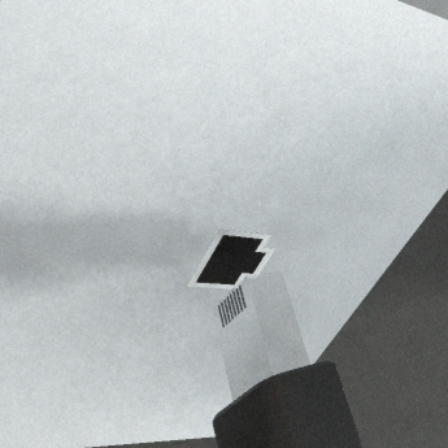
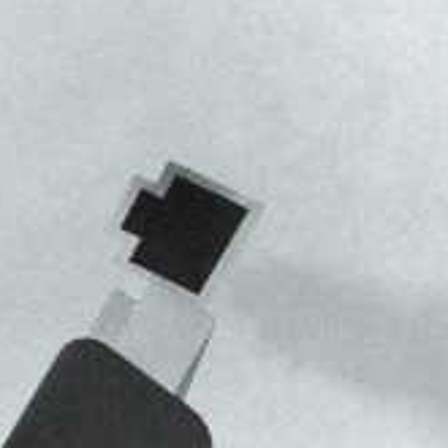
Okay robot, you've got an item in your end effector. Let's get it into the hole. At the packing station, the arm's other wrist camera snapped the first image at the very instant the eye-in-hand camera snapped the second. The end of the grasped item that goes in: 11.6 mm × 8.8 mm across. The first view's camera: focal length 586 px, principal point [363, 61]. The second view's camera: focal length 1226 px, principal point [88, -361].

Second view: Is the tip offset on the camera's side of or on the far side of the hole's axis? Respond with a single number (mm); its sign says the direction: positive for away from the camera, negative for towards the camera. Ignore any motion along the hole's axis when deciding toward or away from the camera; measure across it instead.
4
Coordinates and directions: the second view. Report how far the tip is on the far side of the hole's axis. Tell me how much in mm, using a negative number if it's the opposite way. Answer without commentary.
4
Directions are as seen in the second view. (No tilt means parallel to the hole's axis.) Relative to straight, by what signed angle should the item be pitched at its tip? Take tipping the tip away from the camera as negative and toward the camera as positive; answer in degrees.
+15°
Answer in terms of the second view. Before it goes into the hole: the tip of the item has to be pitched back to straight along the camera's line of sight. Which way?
Toward the lens
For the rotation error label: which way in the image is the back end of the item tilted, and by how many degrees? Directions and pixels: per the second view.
Left, 9°
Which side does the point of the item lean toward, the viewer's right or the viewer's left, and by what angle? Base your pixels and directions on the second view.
The viewer's right, 9°
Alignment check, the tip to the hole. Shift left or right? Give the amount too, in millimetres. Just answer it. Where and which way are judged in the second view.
right, 1 mm
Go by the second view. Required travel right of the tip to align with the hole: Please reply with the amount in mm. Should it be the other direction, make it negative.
1
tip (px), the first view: [246, 289]
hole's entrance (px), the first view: [229, 260]
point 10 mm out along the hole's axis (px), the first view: [237, 311]
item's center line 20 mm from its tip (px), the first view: [282, 425]
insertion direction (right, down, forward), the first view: [-0.31, -0.56, 0.77]
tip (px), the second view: [156, 345]
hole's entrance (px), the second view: [187, 235]
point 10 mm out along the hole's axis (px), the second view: [169, 325]
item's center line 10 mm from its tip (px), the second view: [121, 418]
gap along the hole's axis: 9 mm
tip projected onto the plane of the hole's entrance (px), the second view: [172, 264]
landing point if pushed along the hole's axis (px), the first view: [237, 245]
